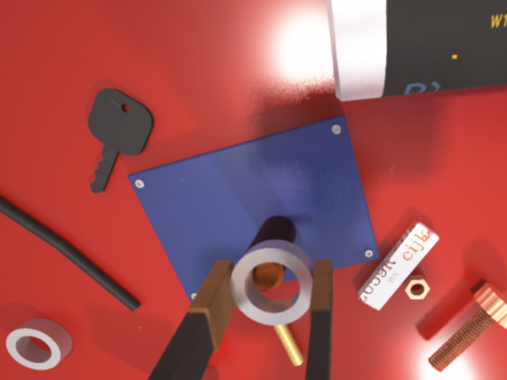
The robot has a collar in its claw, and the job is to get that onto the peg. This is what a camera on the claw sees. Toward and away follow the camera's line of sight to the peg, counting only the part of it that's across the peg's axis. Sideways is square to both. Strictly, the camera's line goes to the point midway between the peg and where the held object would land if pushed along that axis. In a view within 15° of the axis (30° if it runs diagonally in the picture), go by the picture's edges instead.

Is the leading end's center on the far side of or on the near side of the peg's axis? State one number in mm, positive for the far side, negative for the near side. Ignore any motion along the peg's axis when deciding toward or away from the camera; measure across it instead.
-4.7

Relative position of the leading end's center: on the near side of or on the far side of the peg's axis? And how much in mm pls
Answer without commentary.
4.7 mm to the near side

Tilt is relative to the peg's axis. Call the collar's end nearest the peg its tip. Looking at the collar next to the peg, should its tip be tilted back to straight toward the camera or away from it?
Its tip should be tilted back toward the camera.

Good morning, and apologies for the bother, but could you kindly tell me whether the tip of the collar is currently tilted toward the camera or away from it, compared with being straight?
Away

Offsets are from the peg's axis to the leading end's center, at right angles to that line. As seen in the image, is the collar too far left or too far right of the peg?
Too far right

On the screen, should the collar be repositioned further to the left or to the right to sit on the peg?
It should be repositioned further to the left.

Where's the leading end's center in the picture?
(277, 276)

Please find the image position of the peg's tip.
(259, 274)

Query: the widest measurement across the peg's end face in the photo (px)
37

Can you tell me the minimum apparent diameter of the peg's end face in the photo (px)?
32

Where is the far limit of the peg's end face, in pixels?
(254, 289)

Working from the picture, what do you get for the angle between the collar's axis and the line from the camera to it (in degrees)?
25

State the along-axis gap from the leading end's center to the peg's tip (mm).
5.2

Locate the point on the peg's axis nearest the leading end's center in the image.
(257, 280)

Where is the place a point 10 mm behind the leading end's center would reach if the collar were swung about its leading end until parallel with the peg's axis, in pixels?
(273, 289)

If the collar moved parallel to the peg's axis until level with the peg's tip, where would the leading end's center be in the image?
(279, 271)

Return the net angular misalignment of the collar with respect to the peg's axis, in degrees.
5
